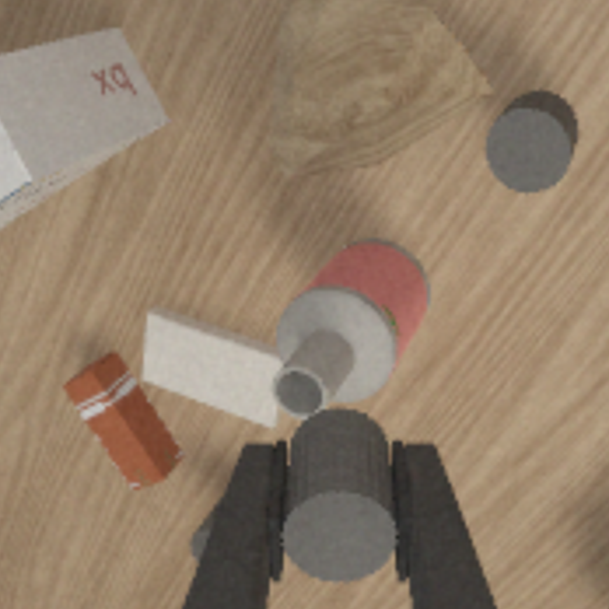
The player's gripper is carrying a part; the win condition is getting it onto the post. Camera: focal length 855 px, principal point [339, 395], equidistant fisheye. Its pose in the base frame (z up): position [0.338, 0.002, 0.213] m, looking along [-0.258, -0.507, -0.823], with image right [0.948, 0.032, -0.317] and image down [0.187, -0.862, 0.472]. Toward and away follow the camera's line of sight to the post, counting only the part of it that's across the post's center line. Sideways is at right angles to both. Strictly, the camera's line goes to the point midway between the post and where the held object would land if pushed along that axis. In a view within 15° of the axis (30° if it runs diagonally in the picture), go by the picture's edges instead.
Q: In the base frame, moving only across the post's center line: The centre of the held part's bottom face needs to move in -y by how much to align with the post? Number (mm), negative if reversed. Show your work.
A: Move right ≈ -12.8 mm, along [0.89, -0.46, 0.00]
Move away from the camera ≈ 7.9 mm, along [-0.46, -0.89, 0.00]
y: -12.8 × -0.46 + 7.9 × -0.89 = -1.1 mm
Answer: 1.1
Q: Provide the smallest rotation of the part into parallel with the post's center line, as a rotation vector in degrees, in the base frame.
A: [2, -18, 0]
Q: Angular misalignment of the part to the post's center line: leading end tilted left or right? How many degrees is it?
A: left, 15 degrees
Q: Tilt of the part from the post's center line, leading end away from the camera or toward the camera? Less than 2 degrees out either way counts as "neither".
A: away
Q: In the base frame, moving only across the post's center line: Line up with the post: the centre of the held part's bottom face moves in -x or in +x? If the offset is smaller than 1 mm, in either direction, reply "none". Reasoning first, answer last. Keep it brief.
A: Move right ≈ -12.8 mm, along [0.89, -0.46, 0.00]
Move away from the camera ≈ 7.9 mm, along [-0.46, -0.89, 0.00]
x: -12.8 × 0.89 + 7.9 × -0.46 = -15.0 mm
Answer: -x
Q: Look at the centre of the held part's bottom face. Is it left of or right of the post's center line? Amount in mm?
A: right, 12.8 mm
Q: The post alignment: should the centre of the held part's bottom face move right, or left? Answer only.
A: left
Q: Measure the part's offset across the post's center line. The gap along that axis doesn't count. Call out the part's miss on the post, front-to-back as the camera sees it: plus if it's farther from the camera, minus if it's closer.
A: -7.9 mm
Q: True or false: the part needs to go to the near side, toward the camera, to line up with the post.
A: False
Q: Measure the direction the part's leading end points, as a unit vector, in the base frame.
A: [-0.32, -0.04, -0.95]
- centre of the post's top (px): [299, 393]
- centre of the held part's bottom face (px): [339, 450]
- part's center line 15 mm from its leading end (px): [339, 497]
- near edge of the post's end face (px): [312, 372]
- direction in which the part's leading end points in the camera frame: [0.00, -0.47, 0.88]
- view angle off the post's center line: 36 degrees
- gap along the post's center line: 18.5 mm
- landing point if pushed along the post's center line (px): [368, 402]
